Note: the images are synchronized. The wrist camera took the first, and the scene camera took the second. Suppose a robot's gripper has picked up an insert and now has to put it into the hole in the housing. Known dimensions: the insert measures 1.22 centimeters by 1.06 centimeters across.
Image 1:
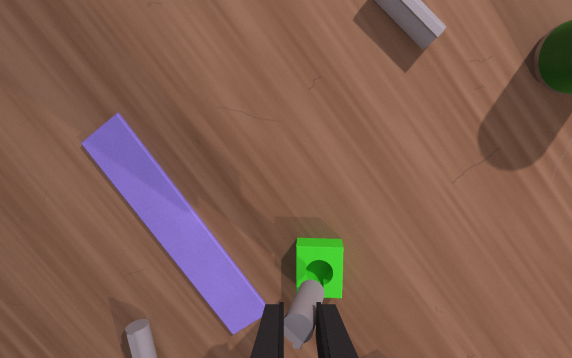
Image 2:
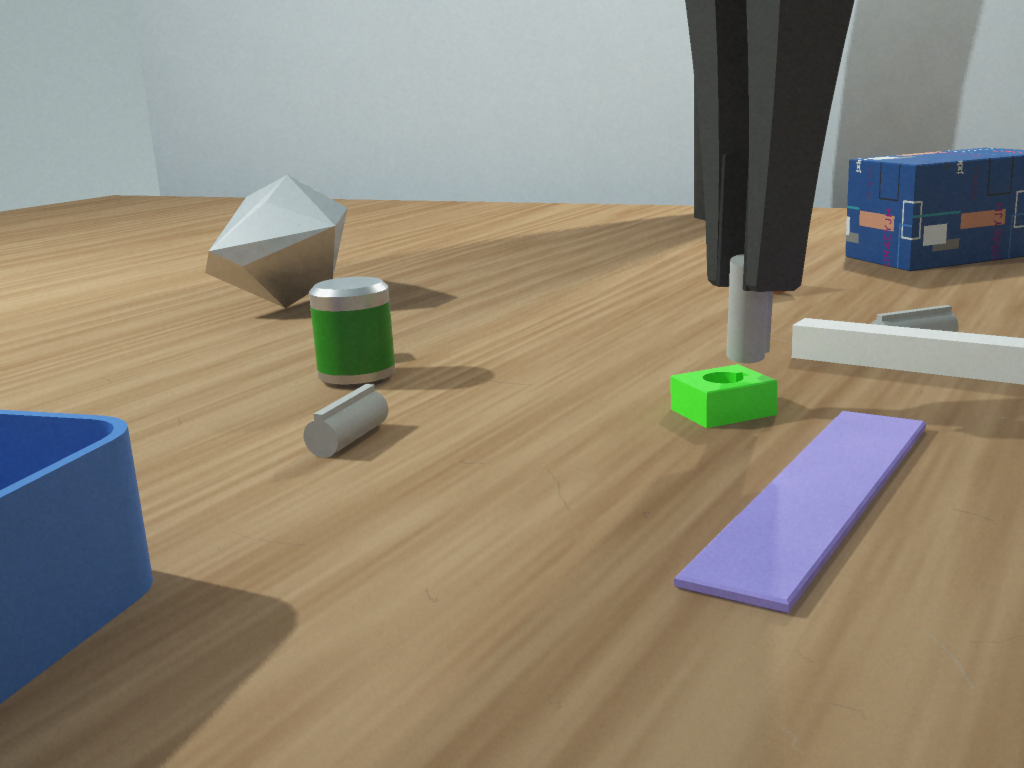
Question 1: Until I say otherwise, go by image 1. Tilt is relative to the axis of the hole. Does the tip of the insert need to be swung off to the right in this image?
No.
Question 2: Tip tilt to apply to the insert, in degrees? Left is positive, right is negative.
+9°
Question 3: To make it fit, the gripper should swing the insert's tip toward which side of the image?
Left
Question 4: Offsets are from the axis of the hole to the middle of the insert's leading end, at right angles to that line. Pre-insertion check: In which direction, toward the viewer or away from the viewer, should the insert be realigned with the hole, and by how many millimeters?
Toward the viewer, 5 mm
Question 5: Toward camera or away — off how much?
5 mm away from the camera.
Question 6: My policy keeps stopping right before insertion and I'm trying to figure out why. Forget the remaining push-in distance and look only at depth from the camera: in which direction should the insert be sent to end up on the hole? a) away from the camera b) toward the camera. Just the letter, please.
b
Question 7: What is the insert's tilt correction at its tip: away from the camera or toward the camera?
The tip needs 4° toward the camera.
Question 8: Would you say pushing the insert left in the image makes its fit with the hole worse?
Yes
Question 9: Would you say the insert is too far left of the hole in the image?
Yes
